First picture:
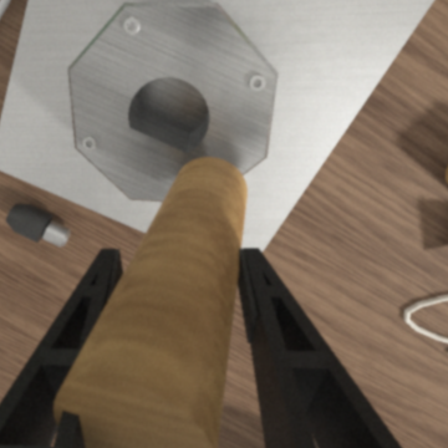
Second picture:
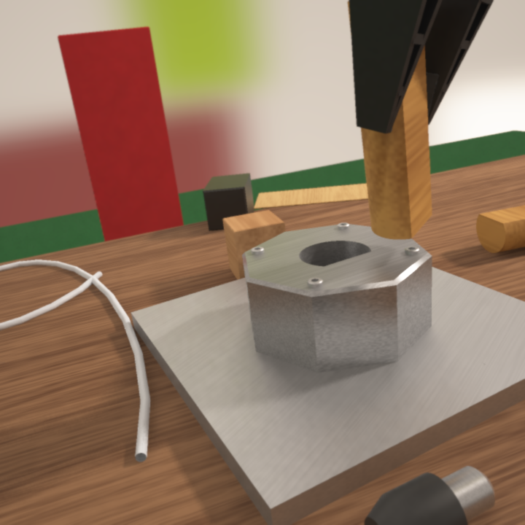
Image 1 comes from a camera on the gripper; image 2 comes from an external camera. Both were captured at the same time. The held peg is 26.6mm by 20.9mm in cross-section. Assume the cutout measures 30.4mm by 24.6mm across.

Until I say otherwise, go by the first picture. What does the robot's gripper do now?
Tilt the held peg's rear end 8 degrees right, pivoting on its tip. Roll it 25 degrees clockwise, as seen from its rear end. Move the held peg 18.8 mm left and 22.0 mm towards the camera. Then guide it straight in.

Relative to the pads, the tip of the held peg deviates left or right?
Right
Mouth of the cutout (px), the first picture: x=168, y=118
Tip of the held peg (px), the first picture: x=210, y=190
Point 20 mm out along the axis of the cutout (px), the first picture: x=161, y=135
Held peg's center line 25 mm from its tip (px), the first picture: x=198, y=227
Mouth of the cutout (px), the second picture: x=334, y=252
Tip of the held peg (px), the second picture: x=404, y=224
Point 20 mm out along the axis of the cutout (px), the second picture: x=331, y=207
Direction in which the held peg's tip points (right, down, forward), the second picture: [0.20, 0.86, 0.46]
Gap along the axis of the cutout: 10.1 mm
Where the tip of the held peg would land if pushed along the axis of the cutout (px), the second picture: x=404, y=247
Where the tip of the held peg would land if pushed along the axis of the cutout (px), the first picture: x=210, y=179
